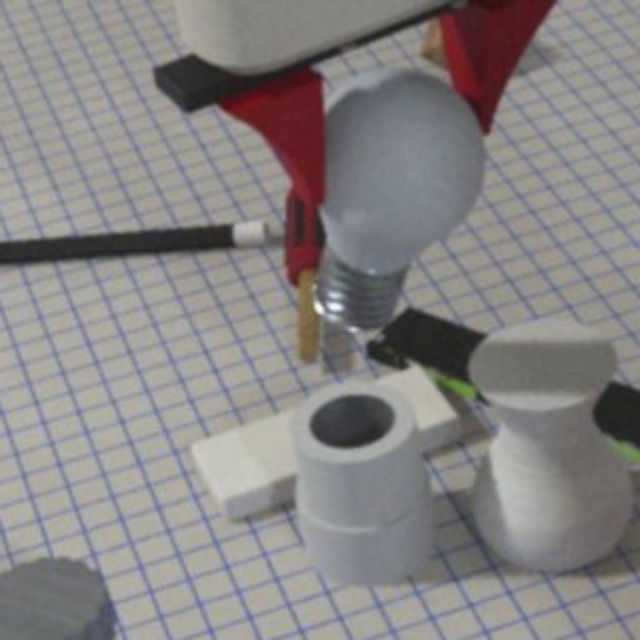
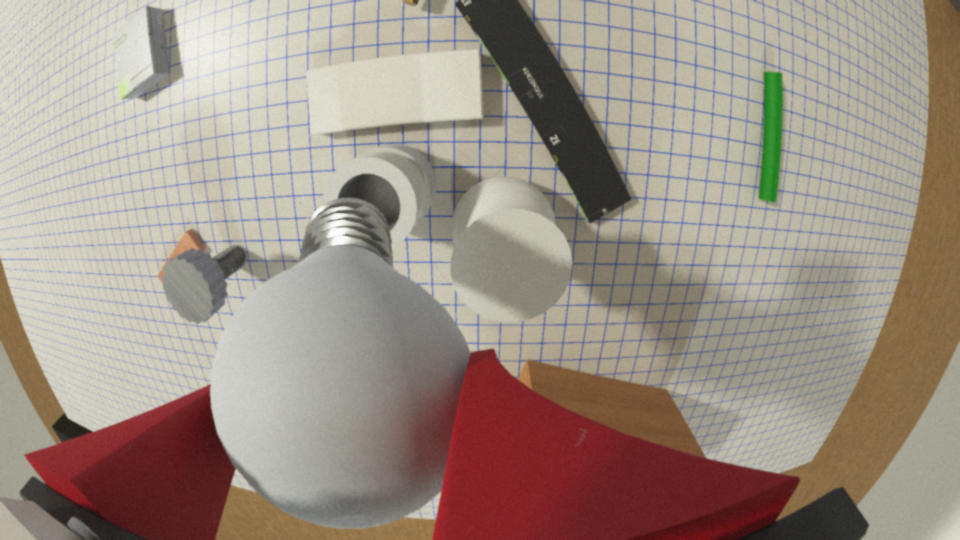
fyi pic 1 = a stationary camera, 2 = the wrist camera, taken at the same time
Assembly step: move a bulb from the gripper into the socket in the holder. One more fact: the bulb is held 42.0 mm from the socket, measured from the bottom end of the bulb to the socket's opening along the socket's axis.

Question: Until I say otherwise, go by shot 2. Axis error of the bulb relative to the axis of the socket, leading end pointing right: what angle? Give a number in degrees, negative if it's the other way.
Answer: -15
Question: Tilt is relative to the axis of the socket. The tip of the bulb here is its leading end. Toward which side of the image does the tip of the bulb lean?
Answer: Left
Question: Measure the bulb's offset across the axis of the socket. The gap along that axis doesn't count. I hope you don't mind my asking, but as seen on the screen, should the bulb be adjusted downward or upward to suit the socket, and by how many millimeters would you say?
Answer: Downward, 1.0 mm
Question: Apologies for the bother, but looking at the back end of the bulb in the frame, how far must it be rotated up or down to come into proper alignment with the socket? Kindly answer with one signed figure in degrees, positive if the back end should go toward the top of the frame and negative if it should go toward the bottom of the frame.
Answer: +15°
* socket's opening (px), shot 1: (352,421)
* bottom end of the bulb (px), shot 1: (353,303)
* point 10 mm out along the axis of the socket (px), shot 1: (348,396)
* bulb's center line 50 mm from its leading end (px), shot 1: (390,178)
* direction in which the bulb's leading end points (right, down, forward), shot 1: [-0.23, 0.59, 0.77]
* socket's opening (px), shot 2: (367,206)
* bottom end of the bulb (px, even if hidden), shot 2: (348,234)
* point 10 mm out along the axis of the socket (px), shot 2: (360,212)
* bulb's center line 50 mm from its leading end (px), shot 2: (344,367)
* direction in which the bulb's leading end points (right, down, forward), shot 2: [-0.25, -0.58, 0.77]
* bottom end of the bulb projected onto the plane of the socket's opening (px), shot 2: (382,203)
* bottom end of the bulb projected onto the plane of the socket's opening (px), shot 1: (369,413)
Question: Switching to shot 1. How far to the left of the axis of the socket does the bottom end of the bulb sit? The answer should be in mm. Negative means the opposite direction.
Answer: -5.6
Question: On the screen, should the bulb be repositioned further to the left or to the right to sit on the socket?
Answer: It should be repositioned further to the left.
